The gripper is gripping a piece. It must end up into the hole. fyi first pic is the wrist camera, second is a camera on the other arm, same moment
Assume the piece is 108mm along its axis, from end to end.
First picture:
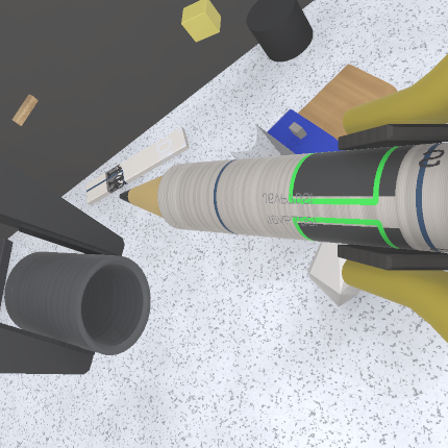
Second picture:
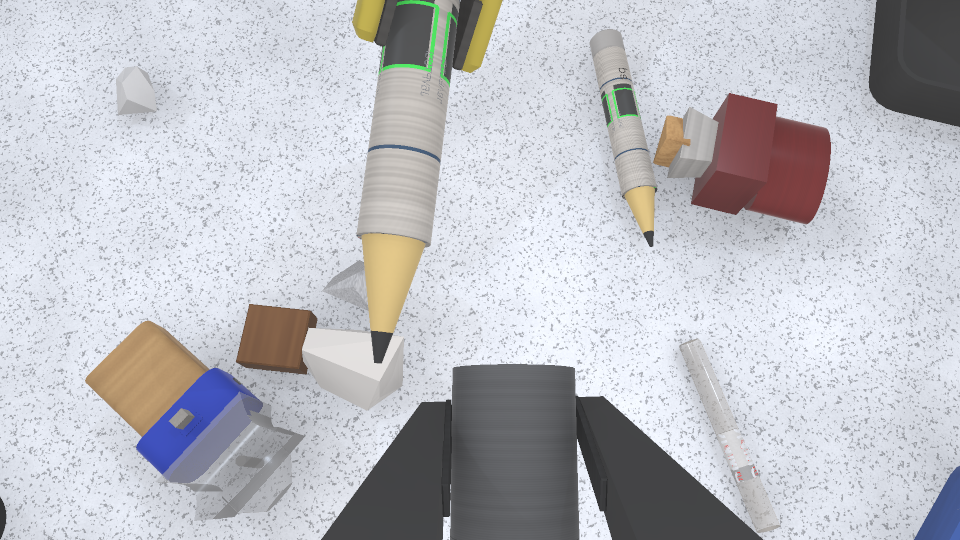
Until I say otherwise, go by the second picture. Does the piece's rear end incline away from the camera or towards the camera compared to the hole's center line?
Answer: towards
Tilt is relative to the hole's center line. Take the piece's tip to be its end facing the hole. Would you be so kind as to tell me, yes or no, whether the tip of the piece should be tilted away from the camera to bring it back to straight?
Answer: No
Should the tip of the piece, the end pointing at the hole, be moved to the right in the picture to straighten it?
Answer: Yes
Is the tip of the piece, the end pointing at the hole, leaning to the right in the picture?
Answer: No
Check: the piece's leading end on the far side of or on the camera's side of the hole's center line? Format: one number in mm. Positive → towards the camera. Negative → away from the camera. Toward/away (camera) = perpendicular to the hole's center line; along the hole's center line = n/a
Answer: +8.7
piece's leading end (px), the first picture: (121, 196)
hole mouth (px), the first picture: (116, 304)
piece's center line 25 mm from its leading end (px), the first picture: (182, 196)
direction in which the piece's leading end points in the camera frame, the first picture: [-0.57, -0.01, 0.82]
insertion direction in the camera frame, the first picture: [-0.65, 0.05, 0.75]
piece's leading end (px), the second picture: (377, 363)
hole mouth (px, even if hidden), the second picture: (513, 368)
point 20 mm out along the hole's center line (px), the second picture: (512, 278)
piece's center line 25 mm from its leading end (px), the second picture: (393, 242)
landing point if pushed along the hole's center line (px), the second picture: (377, 364)
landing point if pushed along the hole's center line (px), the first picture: (120, 196)
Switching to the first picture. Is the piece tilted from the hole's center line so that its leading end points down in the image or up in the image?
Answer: up
